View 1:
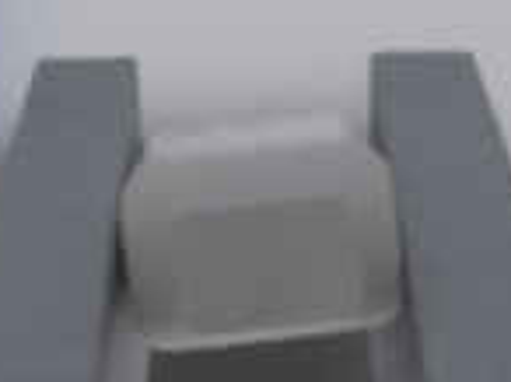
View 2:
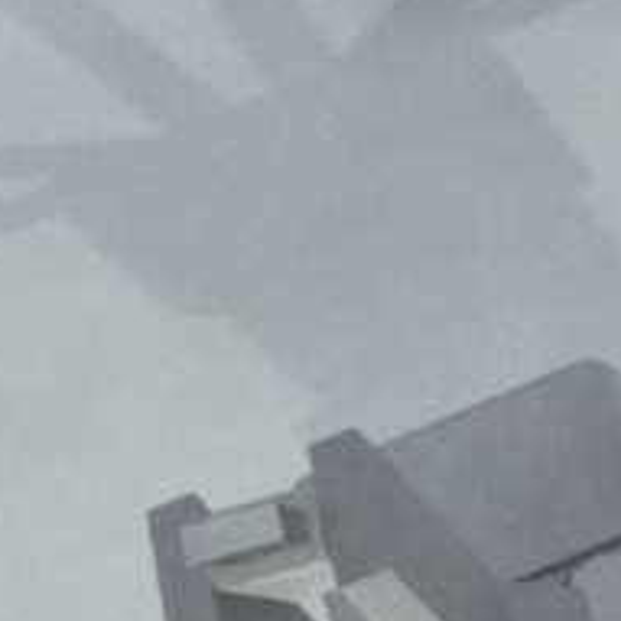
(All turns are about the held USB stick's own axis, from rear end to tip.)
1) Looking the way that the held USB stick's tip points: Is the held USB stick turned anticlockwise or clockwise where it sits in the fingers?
anticlockwise
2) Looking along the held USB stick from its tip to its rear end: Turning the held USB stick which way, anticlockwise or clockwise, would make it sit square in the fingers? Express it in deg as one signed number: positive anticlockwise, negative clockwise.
6
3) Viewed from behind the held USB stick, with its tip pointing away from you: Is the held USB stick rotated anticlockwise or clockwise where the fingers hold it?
anticlockwise
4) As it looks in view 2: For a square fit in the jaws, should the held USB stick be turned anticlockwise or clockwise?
anticlockwise
